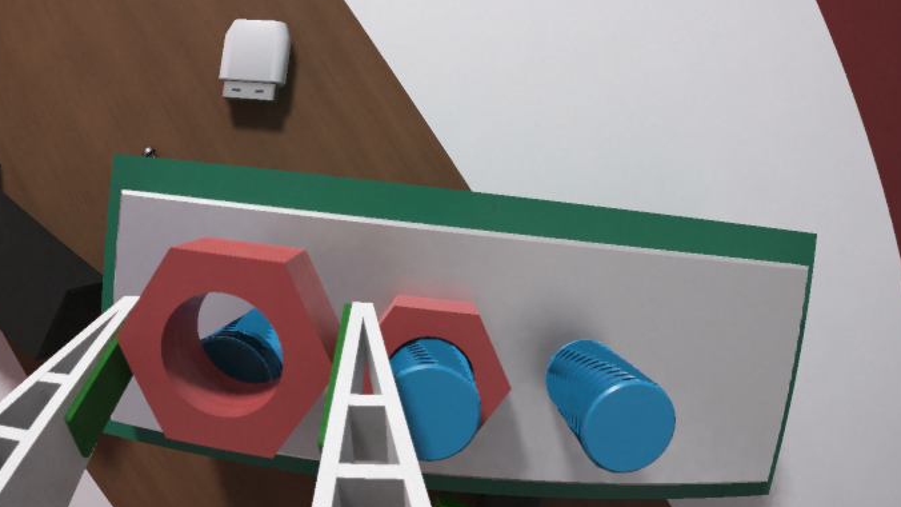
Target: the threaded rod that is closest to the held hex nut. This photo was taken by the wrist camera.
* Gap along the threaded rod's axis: 1.9 mm
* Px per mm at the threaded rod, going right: 5.0
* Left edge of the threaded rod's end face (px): (179, 383)
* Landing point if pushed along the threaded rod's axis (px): (252, 328)
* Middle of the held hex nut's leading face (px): (249, 330)
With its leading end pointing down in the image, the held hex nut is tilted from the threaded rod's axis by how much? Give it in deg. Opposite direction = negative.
-3.0
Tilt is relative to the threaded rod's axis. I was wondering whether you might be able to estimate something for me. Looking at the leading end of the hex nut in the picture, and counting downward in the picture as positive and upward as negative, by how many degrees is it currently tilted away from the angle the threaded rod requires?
-3.0°
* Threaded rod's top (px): (223, 386)
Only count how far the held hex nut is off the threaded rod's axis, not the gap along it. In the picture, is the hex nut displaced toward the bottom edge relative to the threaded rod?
No
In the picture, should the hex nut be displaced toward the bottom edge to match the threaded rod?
Yes
